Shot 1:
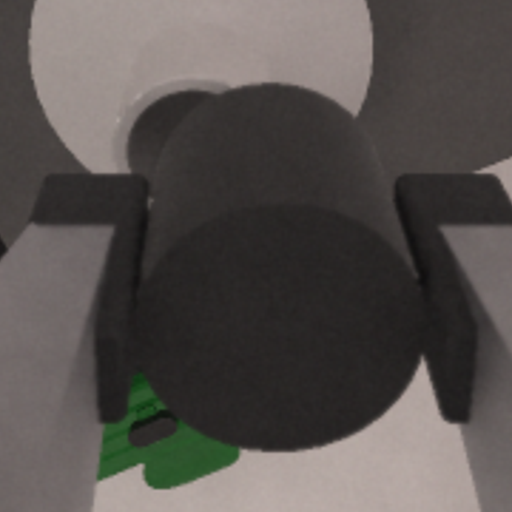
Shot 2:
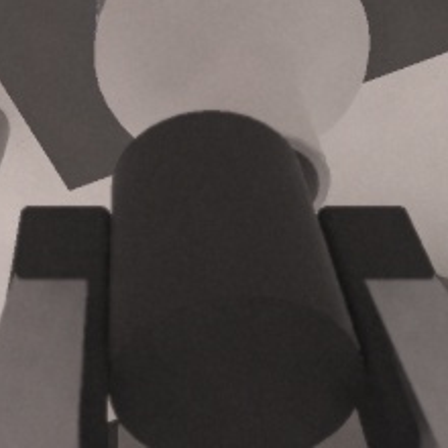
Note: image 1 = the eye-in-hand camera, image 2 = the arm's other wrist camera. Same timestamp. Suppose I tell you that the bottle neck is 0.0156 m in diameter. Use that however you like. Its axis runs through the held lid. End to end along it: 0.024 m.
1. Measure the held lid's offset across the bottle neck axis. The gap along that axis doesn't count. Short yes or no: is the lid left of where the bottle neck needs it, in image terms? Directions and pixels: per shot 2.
Yes
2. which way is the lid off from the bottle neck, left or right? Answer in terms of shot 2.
left
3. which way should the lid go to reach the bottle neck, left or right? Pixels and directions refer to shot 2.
right
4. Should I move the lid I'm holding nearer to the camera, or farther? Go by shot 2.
I should move it farther.
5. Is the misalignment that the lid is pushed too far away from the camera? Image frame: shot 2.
No
